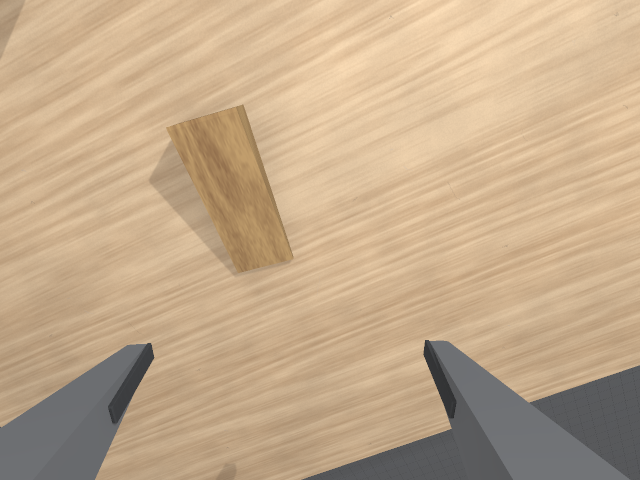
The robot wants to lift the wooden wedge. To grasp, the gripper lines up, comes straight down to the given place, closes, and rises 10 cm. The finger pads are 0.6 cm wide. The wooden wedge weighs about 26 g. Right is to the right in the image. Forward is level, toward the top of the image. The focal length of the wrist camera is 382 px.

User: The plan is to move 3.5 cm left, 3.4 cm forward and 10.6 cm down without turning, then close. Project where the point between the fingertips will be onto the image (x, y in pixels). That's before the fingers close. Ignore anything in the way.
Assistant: (234, 177)

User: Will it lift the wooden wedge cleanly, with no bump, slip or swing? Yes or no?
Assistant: Yes

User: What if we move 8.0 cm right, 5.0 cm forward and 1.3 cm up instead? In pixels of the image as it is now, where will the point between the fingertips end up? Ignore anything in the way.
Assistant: (587, 221)

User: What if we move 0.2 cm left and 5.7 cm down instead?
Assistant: (292, 271)
